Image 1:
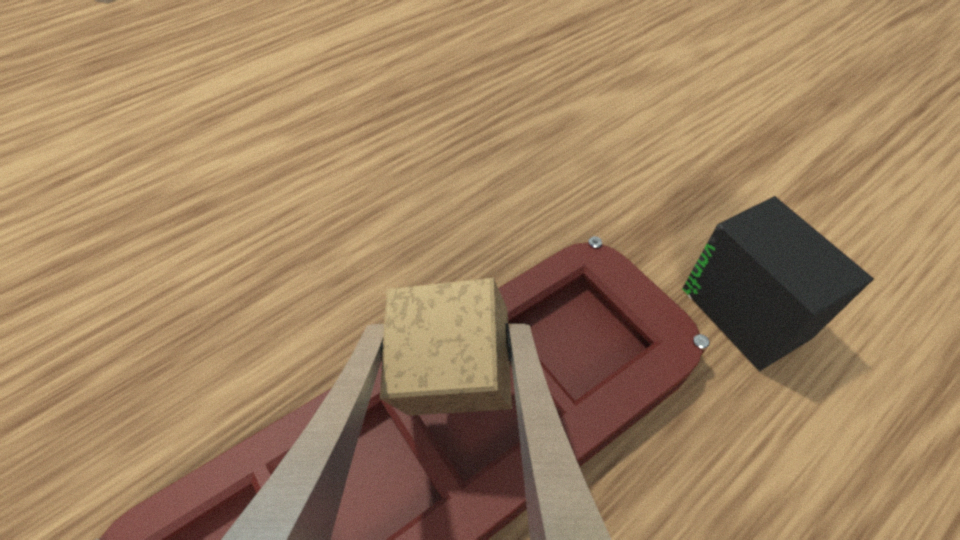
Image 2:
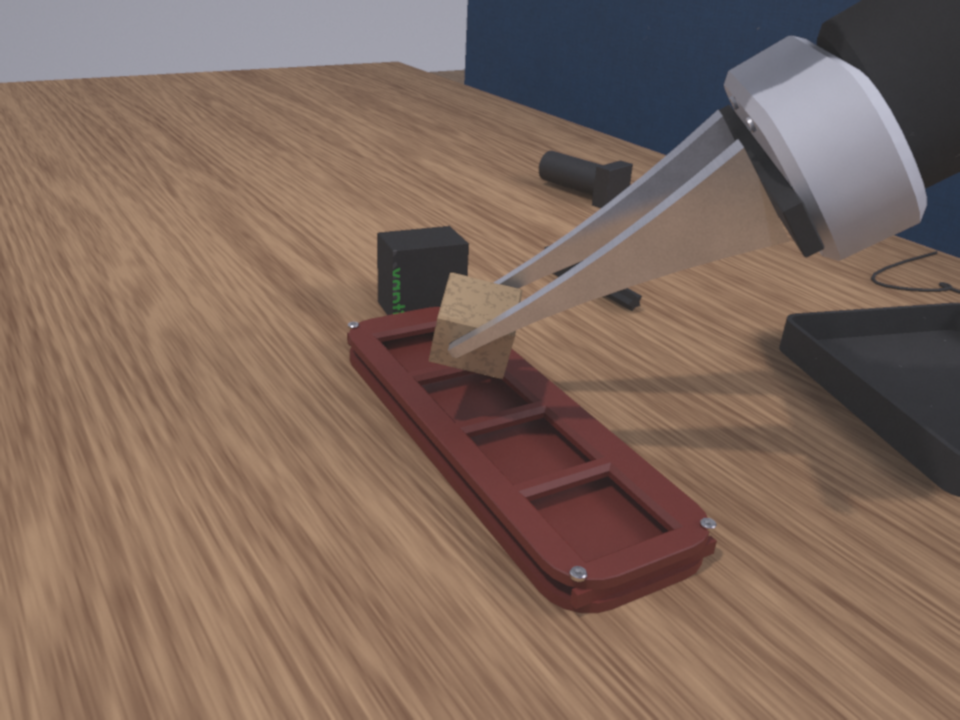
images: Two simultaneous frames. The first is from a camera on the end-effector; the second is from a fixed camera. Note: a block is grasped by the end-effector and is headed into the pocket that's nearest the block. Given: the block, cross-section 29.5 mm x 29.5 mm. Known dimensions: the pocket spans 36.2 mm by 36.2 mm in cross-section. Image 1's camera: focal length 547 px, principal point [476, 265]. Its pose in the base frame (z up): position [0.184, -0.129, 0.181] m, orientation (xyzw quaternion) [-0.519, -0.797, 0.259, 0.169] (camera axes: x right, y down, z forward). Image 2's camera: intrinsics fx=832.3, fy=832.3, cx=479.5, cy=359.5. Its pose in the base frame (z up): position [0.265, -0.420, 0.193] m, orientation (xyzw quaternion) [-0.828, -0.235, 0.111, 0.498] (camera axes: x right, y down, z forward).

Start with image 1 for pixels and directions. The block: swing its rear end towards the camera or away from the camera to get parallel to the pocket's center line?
away
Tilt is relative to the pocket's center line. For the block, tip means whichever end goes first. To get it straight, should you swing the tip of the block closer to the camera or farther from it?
closer
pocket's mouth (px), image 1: [478, 398]
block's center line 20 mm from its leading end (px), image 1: [441, 339]
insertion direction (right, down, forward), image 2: [-0.05, 0.88, 0.48]
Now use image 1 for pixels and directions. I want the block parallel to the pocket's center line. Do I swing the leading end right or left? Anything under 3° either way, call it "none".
left
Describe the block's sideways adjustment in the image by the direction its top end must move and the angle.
Right, 12°
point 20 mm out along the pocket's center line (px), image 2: [477, 346]
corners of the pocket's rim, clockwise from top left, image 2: [417, 377], [491, 360], [534, 399], [457, 419]
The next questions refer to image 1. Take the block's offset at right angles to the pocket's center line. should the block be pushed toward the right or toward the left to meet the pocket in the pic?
toward the right
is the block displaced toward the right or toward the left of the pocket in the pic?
toward the left
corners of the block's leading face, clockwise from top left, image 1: [415, 320], [504, 312], [508, 406], [412, 412]
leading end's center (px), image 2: [470, 347]
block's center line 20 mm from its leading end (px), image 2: [480, 309]
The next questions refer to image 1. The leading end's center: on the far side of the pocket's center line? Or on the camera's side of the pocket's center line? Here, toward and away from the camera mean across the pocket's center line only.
far side
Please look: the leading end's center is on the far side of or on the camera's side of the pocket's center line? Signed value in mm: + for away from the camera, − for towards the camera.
2
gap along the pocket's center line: 22 mm
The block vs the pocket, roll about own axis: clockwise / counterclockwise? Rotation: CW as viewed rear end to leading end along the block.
clockwise
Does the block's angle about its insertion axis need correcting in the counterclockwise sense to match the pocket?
Yes.
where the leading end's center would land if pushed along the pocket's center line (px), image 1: [461, 391]
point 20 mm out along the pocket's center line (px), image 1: [478, 371]
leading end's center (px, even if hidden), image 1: [459, 361]
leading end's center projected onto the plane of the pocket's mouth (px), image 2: [468, 394]
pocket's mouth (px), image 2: [475, 388]
